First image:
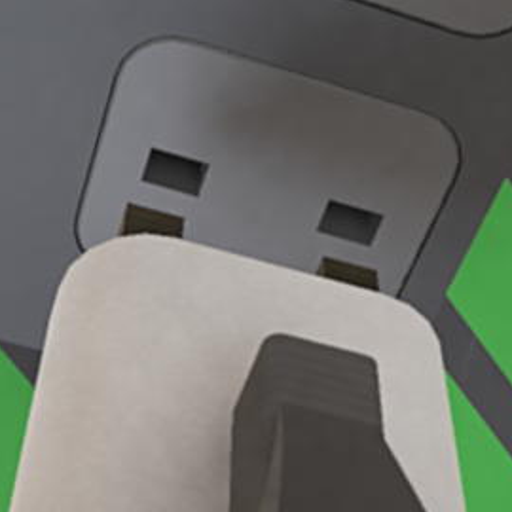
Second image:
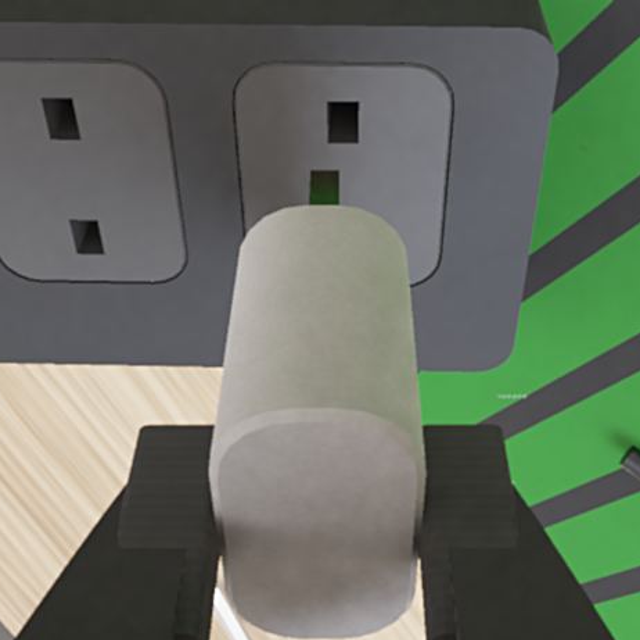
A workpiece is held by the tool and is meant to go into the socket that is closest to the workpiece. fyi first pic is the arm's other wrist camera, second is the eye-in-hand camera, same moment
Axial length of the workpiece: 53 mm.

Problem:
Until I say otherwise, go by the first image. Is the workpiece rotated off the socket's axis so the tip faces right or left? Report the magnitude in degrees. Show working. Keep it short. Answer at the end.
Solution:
Tip at (249, 248)
10 mm back along its center line: (247, 304)
If it were straight, that would be at (247, 302)
The difference has a component of 0.8 px right
At about 9.71 px/mm, that's 0.8 / 9.71 = 0.1 mm
Its back end leans asin(0.1 / 10) = 1° that way, so its tip points left
Final answer: Left, 1°
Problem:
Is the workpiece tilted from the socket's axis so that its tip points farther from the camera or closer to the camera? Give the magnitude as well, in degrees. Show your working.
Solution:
If it were straight, the workpiece would be seen about 34° from end-on
It's seen about 35° from end-on
Its back end leans 35 - 34 = 1° farther from the camera, so its tip points closer to the camera
Final answer: Closer, 1°
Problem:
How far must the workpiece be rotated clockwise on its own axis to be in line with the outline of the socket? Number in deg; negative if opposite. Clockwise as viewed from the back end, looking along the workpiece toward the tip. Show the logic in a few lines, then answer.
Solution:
Across its tip, its midline runs from (123, 214) to (370, 281)
Matched to the socket, that would run from (123, 214) to (370, 281)
So it's rolled about 0°
Final answer: 0
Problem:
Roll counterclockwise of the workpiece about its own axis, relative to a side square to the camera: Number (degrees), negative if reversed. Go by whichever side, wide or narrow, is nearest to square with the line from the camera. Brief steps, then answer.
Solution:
Across its tip, its midline runs from (123, 214) to (370, 281)
Square to the camera, that would run from (119, 245) to (378, 251)
So it's rolled about 17° clockwise
Final answer: -17
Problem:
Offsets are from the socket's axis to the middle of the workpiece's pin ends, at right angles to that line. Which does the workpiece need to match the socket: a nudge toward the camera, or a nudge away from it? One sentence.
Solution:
It needs a nudge away from the camera.
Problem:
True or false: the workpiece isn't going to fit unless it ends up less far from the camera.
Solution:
False
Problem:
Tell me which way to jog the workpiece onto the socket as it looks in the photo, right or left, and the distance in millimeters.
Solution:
Right, 1.5 millimeters
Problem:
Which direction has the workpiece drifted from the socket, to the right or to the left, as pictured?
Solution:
It has drifted to the left.
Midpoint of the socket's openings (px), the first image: (263, 198)
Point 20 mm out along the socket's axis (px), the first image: (261, 295)
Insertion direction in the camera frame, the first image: [0.01, -0.62, 0.78]
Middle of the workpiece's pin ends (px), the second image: (326, 251)
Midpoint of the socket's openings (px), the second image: (343, 185)
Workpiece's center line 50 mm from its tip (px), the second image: (319, 518)
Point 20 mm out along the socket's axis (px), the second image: (339, 260)
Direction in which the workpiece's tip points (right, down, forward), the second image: [0.00, -0.65, 0.76]
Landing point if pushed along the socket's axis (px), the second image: (330, 196)
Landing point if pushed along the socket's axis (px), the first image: (251, 178)
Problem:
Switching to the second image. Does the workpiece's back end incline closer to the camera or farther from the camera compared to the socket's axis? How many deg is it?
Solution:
Closer, 1°
